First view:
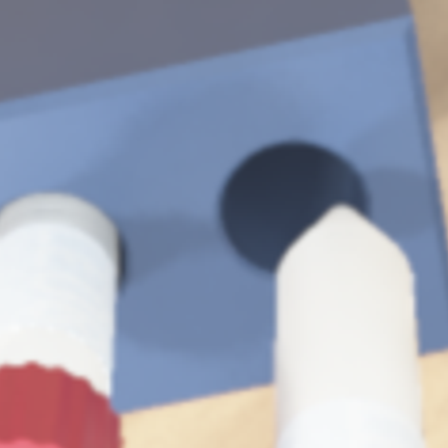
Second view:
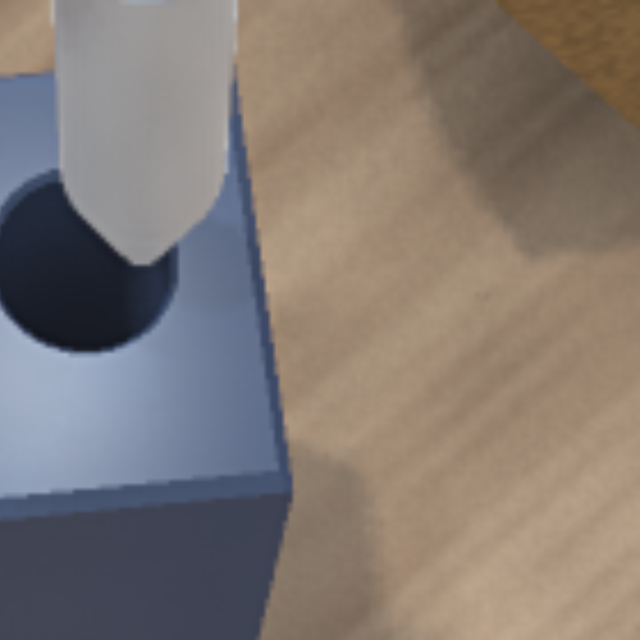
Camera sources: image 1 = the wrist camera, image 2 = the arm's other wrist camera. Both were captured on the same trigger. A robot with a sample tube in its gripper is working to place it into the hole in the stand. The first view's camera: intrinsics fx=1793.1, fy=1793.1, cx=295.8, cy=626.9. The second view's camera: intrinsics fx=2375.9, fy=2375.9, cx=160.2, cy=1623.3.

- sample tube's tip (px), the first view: (342, 221)
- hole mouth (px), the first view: (293, 213)
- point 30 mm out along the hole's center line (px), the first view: (312, 405)
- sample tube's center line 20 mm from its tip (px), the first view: (346, 355)
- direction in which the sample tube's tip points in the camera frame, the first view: [0.00, -0.69, 0.72]
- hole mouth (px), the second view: (82, 260)
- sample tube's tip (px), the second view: (141, 246)
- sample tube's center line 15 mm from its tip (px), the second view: (143, 110)
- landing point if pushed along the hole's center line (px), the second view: (139, 263)
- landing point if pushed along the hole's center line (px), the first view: (340, 210)
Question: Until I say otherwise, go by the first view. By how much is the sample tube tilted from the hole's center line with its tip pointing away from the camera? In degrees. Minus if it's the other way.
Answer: -3
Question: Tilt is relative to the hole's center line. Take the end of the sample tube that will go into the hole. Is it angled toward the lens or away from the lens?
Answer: Toward the lens
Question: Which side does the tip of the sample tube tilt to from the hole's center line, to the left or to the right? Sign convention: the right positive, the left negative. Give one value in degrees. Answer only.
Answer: +3
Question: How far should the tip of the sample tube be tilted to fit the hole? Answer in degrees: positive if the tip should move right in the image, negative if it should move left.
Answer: -3°
